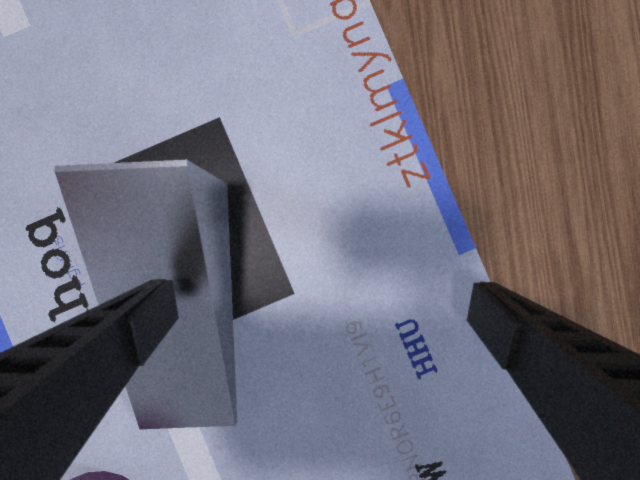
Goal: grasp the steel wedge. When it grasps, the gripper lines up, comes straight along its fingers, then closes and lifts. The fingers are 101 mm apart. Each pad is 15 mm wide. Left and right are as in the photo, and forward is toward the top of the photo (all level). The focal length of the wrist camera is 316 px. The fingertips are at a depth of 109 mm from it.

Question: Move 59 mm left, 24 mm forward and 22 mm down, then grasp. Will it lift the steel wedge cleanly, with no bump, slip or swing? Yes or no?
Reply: Yes

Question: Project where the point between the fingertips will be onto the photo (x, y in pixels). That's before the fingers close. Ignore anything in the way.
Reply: (179, 231)
